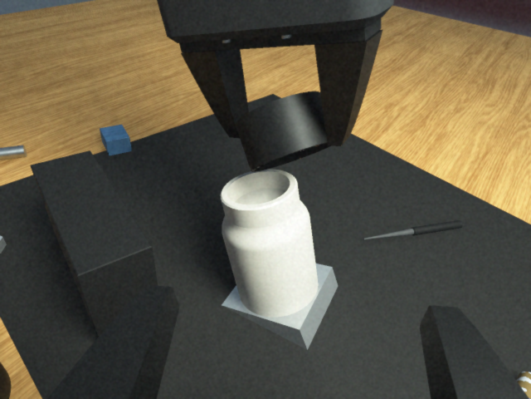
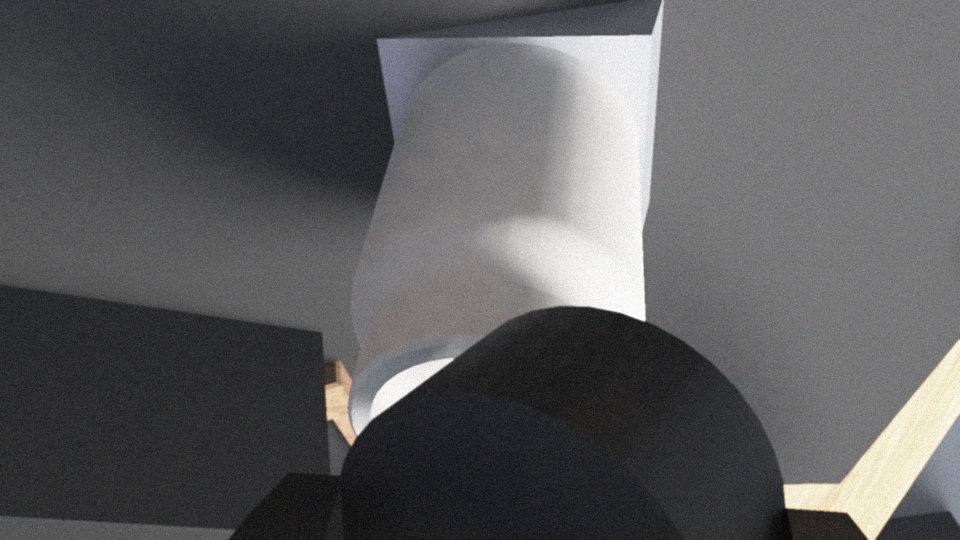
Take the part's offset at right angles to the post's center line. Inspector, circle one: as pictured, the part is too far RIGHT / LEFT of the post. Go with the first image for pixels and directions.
Right
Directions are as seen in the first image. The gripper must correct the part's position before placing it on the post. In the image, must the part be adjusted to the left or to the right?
To the left
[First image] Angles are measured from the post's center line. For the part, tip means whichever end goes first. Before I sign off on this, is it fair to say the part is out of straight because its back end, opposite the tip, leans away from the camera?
Yes
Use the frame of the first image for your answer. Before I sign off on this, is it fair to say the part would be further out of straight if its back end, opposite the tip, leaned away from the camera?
Yes
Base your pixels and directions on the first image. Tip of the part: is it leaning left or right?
Right.
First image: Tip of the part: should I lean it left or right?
Left.
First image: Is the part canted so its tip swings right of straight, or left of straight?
Right
